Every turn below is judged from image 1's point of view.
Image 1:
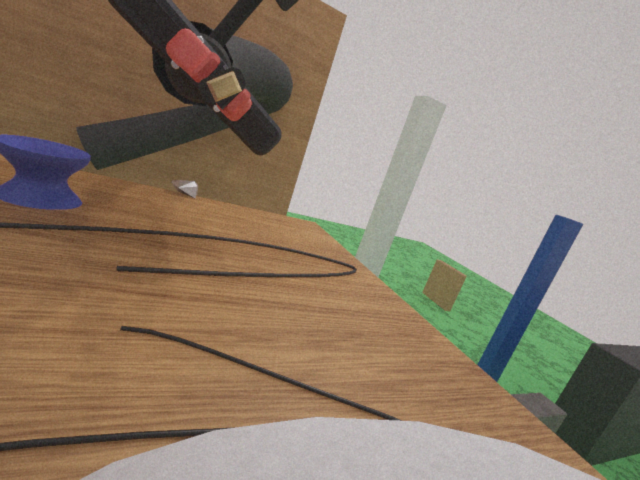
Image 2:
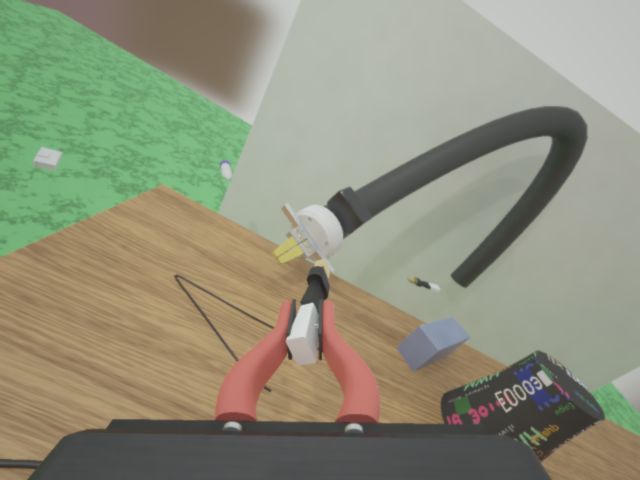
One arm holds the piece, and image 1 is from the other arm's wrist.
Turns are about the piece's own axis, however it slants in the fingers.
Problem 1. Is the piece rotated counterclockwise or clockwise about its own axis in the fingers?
Clockwise
